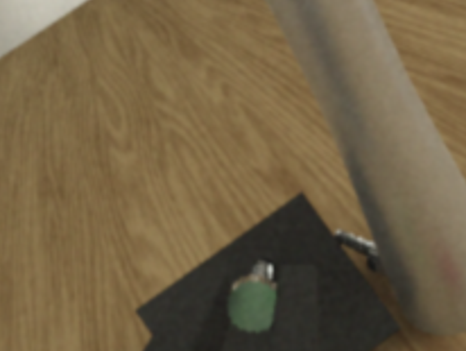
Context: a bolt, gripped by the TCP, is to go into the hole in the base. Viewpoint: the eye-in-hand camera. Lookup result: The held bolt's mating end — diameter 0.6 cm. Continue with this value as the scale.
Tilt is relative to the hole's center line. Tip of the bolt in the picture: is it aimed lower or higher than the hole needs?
higher
